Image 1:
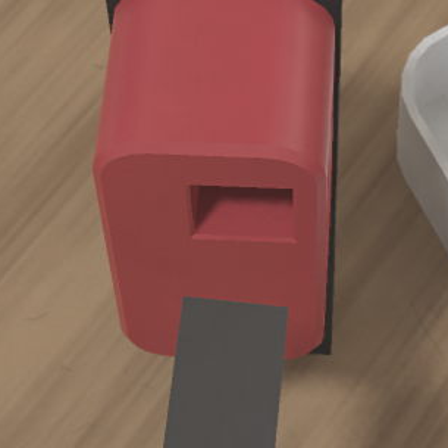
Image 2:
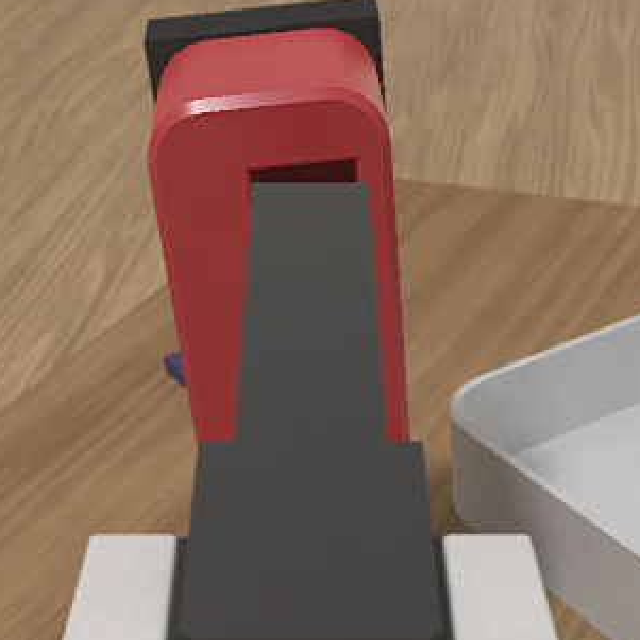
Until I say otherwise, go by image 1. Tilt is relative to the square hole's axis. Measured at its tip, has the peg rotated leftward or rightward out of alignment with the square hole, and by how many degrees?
Rightward, 1.6°

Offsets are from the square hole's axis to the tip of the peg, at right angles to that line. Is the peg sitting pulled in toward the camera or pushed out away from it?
Pulled in toward the camera, 7.1 mm.

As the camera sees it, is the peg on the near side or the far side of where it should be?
the near side

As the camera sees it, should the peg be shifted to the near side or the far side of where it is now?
the far side

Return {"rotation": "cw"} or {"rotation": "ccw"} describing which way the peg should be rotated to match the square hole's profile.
{"rotation": "ccw"}

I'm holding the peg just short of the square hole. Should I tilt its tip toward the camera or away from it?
Away from the camera.
